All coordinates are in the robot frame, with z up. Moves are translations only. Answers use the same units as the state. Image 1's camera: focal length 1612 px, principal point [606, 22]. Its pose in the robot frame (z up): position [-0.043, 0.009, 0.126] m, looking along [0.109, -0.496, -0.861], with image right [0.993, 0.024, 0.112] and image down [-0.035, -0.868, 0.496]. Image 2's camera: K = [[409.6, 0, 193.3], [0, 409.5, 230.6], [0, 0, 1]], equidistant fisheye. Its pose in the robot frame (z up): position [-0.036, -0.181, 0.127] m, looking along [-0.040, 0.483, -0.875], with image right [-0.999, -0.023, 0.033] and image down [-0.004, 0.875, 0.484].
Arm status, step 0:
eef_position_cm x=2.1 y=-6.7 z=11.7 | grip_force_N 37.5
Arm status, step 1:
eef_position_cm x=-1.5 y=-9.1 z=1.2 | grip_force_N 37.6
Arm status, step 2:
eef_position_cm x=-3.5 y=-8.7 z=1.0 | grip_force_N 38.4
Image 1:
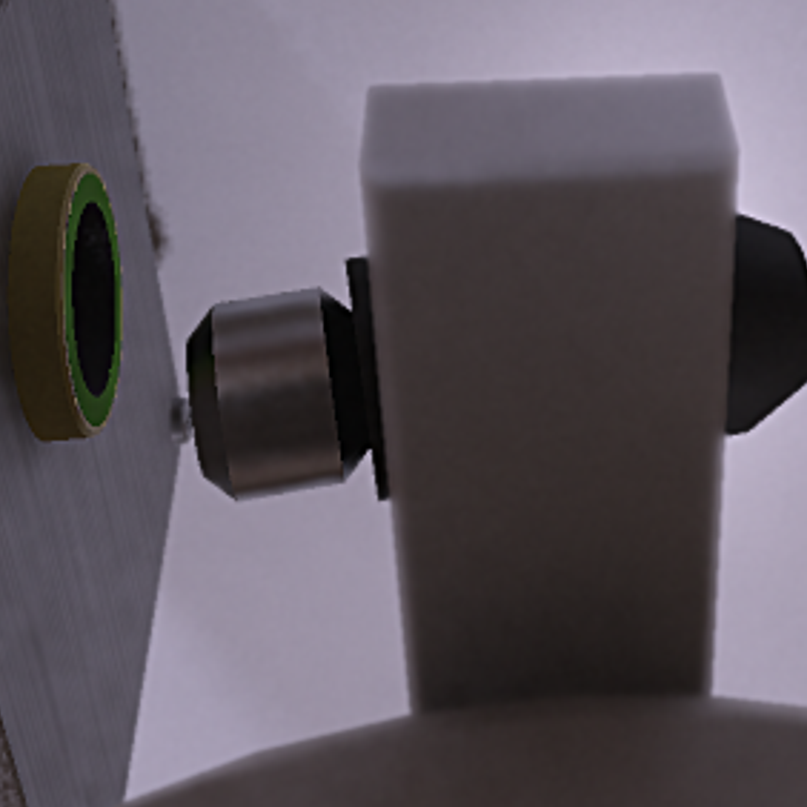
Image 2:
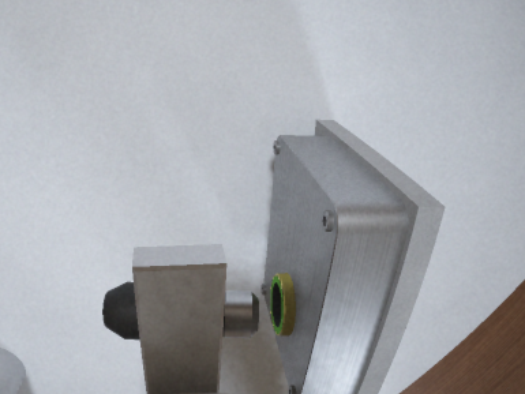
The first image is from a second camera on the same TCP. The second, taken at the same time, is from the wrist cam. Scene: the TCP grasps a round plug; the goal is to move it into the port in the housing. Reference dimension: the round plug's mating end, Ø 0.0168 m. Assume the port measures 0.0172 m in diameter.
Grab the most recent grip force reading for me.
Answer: 38.4 N
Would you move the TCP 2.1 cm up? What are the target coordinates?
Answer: x=-3.5 y=-8.7 z=3.1
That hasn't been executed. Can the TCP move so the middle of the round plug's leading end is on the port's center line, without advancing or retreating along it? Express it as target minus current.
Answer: x=0.0 y=0.4 z=-1.0
